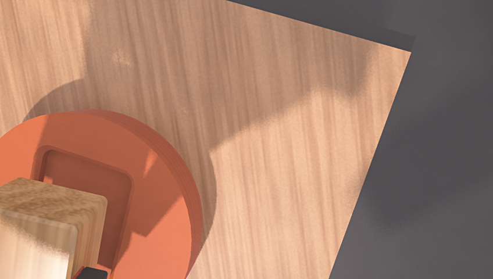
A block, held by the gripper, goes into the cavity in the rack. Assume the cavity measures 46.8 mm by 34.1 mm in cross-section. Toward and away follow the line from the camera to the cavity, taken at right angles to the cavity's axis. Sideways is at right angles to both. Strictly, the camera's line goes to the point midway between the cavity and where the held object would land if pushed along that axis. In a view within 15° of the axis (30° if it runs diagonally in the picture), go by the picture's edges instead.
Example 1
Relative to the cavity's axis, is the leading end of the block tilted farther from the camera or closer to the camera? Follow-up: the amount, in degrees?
Farther, 4°
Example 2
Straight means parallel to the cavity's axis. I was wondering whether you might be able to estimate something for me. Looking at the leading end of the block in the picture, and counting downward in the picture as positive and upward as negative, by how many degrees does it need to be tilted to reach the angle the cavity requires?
+7°
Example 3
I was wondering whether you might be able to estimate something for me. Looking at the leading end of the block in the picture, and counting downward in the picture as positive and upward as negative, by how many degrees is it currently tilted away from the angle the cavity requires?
-7°
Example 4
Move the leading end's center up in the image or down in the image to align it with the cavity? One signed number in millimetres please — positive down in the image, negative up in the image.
-3
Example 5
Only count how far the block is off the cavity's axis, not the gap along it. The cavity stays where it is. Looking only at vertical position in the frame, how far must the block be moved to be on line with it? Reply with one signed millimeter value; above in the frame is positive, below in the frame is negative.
+3 mm
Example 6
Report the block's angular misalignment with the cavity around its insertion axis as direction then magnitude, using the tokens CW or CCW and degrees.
CCW 2
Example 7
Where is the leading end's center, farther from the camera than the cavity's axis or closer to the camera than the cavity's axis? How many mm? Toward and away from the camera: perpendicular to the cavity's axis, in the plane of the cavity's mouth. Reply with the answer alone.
Farther, 3 mm
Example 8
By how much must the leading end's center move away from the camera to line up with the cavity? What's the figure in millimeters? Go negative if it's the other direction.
-3
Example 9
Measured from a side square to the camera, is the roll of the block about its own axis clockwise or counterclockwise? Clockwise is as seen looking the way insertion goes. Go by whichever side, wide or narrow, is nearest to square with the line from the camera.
Counterclockwise
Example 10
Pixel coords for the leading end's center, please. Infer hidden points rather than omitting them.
(54,244)
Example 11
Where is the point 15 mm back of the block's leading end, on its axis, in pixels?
(29,269)
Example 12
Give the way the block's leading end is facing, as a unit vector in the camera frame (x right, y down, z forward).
[0.01, -0.21, 0.98]
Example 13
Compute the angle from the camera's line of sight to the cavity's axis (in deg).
38°
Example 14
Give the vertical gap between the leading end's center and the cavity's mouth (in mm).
9 mm
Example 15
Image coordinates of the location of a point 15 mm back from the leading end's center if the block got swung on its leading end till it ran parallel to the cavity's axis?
(22,266)
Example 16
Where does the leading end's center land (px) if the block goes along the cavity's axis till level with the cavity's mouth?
(70,234)
